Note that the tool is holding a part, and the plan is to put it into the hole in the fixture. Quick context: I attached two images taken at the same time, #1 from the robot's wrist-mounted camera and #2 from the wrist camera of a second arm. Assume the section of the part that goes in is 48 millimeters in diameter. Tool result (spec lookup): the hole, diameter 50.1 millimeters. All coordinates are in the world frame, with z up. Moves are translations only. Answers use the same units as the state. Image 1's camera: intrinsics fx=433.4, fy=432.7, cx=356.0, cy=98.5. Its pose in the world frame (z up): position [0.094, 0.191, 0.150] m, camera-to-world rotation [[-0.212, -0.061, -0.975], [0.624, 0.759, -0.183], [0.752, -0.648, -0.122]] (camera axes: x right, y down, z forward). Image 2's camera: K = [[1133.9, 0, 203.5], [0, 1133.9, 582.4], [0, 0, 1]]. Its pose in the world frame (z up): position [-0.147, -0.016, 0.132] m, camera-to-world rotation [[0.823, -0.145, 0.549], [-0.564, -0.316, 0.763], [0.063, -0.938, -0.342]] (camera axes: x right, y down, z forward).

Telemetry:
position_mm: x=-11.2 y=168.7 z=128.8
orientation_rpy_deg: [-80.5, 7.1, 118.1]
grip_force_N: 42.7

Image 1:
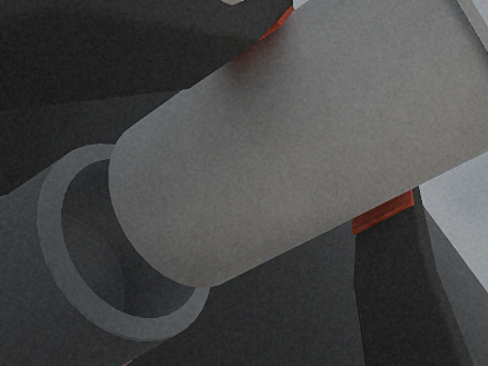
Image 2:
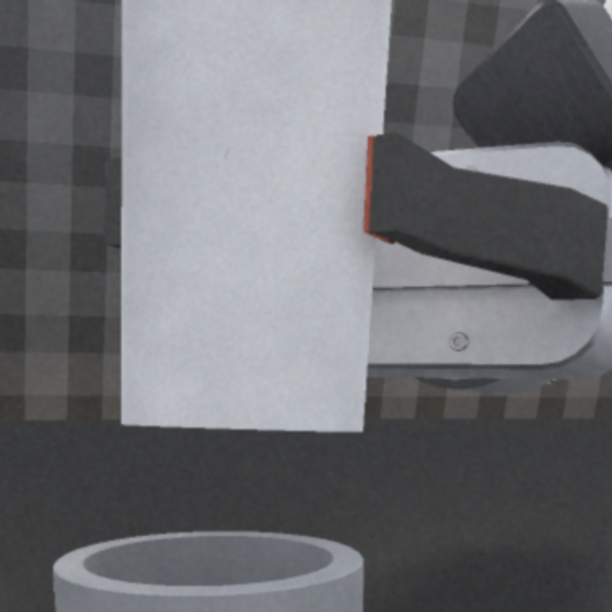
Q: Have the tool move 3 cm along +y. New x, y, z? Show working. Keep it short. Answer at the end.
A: Now at x=-11.2 y=168.7 z=128.8
Move by x=0.0 y=30.0 z=0.0
x: -11.2 + 0.0 = -11.2
y: 168.7 + 30.0 = 198.7
z: 128.8 + 0.0 = 128.8
Answer: x=-11.2 y=198.7 z=128.8
